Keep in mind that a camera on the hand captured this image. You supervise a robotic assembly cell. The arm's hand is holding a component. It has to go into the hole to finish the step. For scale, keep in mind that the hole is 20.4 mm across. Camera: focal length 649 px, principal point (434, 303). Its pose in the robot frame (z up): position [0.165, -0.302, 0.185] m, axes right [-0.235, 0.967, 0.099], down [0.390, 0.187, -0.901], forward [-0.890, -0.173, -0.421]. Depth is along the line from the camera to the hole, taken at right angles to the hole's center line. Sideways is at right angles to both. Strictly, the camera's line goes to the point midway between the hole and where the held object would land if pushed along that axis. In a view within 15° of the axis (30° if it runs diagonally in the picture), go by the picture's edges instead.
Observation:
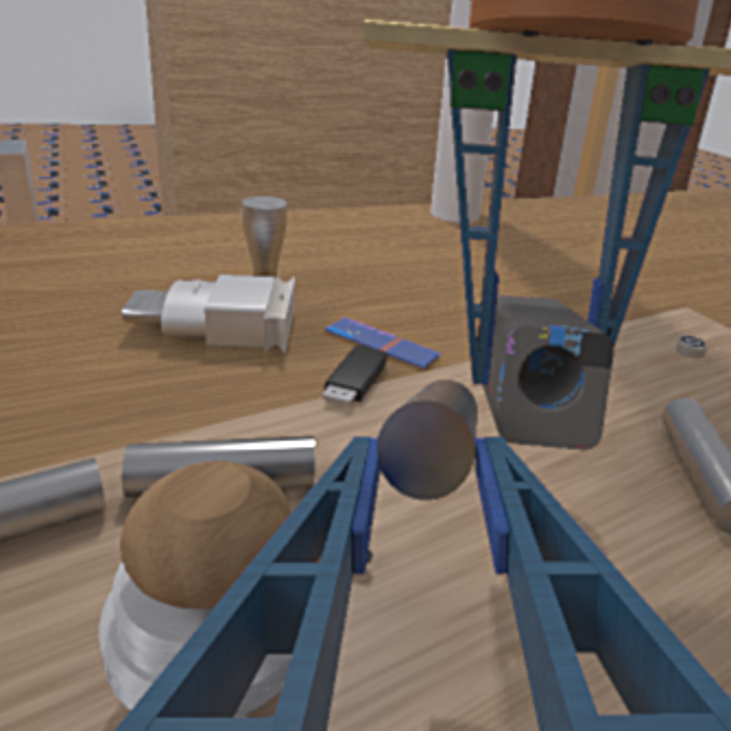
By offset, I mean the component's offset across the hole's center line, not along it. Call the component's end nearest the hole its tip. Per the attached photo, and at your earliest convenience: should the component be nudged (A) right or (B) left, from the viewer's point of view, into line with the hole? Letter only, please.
A
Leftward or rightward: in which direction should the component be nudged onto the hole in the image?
Rightward
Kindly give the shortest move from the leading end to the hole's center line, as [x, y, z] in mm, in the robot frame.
[-10.9, 30.5, 12.6]
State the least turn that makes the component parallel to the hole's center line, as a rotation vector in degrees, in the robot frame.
[-4, 11, 6]
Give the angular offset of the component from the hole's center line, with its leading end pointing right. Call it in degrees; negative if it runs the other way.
+1
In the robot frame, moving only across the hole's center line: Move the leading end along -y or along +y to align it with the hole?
+y
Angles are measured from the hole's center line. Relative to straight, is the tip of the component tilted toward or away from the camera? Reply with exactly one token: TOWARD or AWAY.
AWAY
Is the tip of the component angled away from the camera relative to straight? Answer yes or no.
yes
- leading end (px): (445, 411)
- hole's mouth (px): (552, 378)
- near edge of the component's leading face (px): (434, 381)
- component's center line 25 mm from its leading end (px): (440, 422)
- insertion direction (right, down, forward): [-0.02, -0.16, 0.99]
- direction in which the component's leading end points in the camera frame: [0.08, 0.06, 1.00]
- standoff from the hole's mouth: 2 mm
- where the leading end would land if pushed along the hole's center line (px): (445, 409)
